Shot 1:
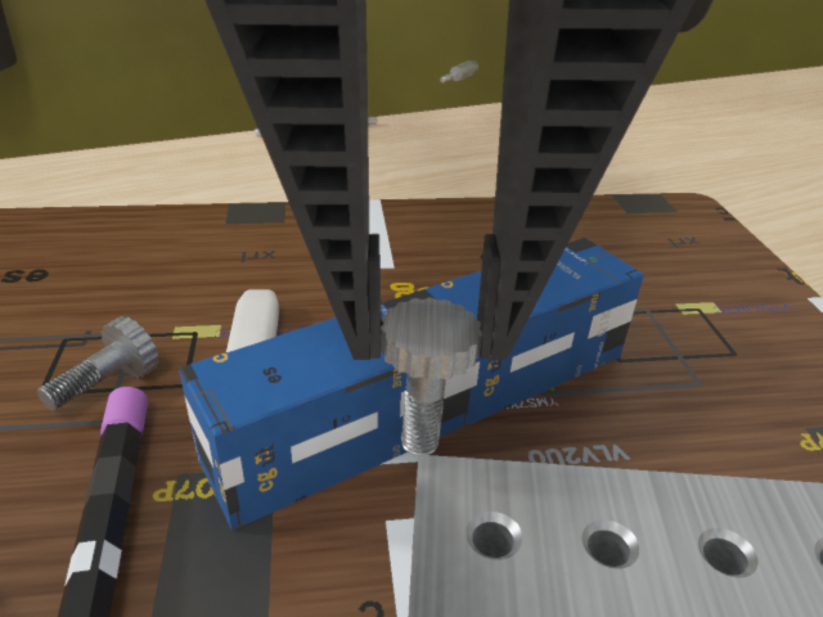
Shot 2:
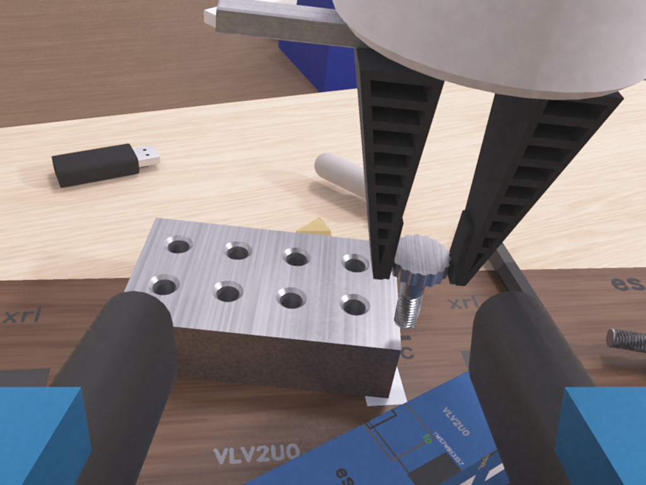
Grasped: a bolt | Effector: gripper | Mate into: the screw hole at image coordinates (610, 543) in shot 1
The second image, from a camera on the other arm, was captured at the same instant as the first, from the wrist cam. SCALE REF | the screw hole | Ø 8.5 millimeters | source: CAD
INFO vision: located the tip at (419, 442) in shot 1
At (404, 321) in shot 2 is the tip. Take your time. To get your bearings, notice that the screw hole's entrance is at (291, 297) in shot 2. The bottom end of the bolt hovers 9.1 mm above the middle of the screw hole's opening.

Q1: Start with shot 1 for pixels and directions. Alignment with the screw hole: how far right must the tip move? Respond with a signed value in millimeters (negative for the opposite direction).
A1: 41.9
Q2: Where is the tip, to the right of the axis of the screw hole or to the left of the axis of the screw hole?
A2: Left
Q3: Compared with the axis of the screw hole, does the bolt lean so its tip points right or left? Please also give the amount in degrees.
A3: Left, 1°
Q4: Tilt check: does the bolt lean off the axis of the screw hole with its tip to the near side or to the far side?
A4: Near side
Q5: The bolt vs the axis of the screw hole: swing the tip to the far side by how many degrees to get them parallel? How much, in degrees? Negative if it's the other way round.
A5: 2
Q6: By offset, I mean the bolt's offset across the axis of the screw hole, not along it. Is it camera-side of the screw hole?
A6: No.
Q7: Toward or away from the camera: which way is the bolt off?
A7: Away from the camera
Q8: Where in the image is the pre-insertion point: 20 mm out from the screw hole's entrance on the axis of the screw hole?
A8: (633, 477)
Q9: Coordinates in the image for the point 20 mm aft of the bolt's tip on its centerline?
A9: (427, 370)
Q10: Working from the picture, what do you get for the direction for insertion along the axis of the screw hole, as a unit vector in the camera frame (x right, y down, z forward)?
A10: [-0.04, 0.81, 0.58]
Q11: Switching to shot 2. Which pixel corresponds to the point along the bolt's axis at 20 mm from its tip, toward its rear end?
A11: (414, 278)
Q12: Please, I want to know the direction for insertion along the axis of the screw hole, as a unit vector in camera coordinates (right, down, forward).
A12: [-0.10, 0.77, 0.63]
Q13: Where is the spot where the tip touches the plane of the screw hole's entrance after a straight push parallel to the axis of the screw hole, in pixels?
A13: (400, 339)
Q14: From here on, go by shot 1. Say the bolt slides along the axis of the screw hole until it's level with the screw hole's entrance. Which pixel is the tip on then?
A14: (417, 471)
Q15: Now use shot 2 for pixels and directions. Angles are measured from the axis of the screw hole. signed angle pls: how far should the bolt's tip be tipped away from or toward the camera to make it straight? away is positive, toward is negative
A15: -2°
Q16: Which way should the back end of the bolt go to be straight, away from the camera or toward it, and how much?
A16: Away from the camera, 2 degrees.
